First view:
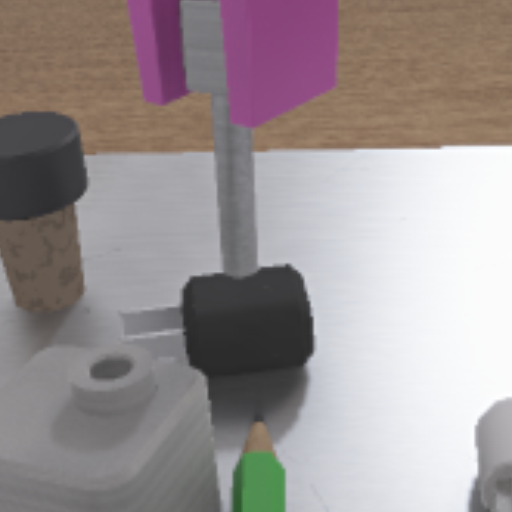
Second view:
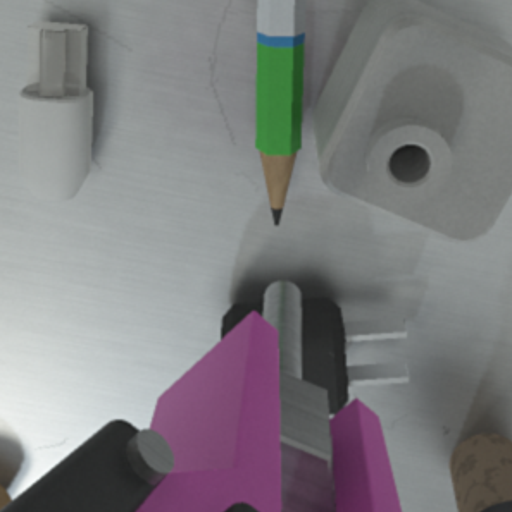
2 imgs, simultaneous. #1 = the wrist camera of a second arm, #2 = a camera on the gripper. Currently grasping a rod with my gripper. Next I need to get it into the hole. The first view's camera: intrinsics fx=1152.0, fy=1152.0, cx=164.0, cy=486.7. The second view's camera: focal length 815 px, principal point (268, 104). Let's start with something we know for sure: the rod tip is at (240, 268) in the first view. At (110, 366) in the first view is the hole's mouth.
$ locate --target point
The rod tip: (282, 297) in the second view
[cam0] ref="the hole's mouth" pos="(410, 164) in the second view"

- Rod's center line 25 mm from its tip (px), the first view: (233, 147)
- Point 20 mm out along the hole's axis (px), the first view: (92, 268)
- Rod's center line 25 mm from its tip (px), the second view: (279, 369)
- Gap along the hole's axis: 3.9 mm
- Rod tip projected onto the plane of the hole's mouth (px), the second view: (282, 287)
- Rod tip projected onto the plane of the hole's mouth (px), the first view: (241, 285)

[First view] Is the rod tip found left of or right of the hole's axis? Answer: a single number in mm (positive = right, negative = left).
+26.9

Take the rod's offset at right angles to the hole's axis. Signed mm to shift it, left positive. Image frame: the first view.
26.9 mm

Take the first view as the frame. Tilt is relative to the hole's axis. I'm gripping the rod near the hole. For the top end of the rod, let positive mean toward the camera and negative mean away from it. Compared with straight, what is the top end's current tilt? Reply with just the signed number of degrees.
2

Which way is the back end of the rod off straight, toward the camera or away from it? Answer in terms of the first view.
Toward the camera, by 2°.

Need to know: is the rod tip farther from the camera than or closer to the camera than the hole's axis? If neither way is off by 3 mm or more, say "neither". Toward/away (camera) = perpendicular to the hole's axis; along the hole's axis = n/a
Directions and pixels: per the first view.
Farther
